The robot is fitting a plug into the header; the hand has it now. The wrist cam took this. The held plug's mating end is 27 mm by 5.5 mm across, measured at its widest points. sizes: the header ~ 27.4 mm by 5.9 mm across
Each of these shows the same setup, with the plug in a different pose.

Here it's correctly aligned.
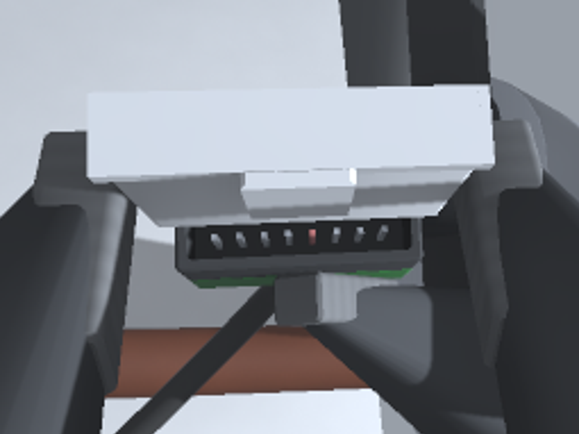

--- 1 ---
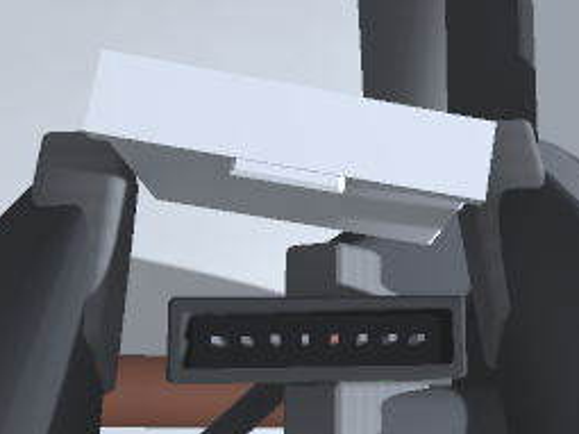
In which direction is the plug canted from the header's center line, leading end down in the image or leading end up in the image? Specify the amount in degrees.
0°
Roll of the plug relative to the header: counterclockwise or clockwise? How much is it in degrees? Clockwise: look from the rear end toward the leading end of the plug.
9° clockwise
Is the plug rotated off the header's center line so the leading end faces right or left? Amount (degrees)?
0°
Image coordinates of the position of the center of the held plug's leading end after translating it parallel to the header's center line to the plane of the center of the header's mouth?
(299, 206)

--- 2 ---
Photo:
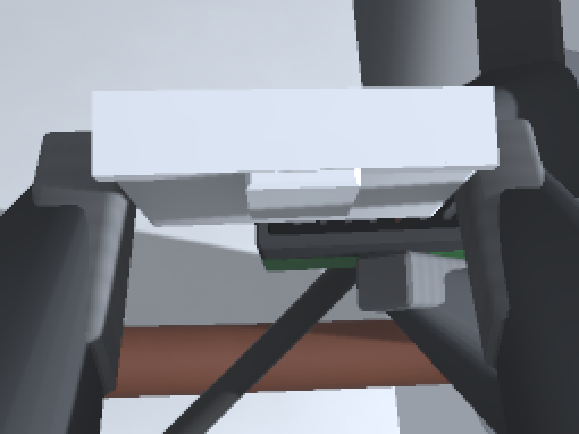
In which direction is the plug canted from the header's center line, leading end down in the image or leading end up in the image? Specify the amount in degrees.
0°
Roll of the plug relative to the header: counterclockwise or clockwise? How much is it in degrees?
0°
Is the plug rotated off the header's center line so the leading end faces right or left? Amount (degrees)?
2° left
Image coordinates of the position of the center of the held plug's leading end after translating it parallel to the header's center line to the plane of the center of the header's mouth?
(296, 212)

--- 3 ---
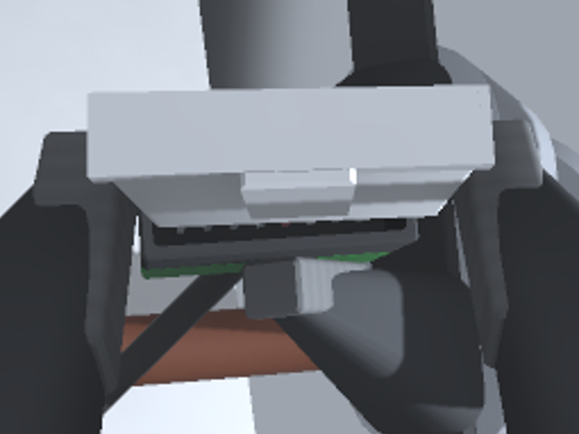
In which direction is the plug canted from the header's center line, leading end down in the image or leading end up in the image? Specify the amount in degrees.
1° down
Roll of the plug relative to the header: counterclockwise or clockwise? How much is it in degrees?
2° clockwise
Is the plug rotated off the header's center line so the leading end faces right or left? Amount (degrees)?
9° right
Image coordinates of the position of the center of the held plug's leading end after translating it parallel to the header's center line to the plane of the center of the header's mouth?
(283, 211)

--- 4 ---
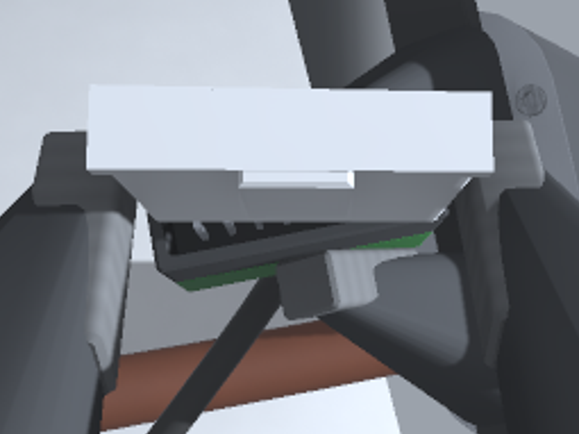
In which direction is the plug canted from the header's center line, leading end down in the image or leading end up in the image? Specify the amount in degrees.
0°
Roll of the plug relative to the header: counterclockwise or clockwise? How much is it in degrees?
11° clockwise
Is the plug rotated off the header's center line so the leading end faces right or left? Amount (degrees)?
0°
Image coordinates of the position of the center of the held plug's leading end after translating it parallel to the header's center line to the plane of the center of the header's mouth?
(299, 202)

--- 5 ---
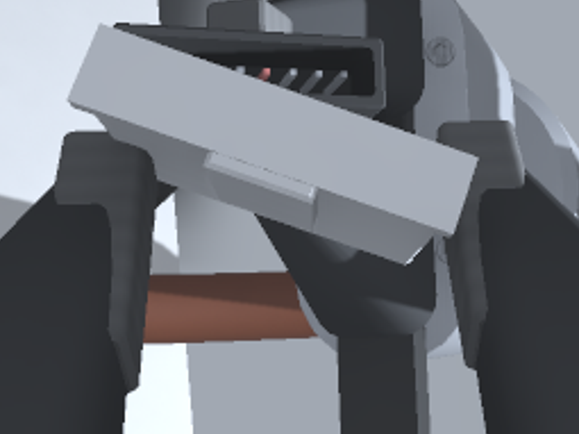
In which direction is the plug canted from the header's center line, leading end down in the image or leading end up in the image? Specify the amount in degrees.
1° down
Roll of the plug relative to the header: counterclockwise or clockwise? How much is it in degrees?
22° clockwise
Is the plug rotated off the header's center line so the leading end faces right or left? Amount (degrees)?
12° right
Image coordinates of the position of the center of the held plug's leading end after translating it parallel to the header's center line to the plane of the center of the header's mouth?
(262, 211)

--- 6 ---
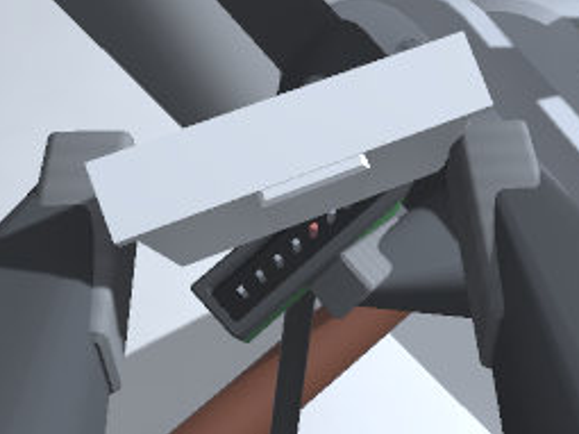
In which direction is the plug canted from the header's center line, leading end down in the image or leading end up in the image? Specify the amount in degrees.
1° up
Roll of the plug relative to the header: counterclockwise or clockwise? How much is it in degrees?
21° clockwise
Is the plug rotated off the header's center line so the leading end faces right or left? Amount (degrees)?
1° right
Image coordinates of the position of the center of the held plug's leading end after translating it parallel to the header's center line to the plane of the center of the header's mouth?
(304, 231)

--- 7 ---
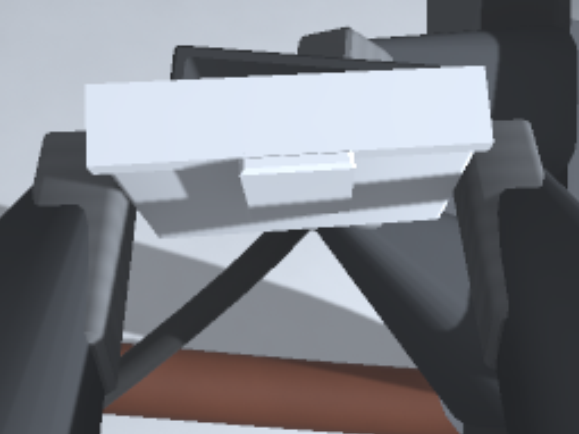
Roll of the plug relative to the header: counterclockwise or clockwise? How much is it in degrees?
9° counterclockwise
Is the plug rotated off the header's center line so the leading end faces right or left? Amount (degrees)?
2° left
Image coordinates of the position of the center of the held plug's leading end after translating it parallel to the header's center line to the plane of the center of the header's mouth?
(300, 203)
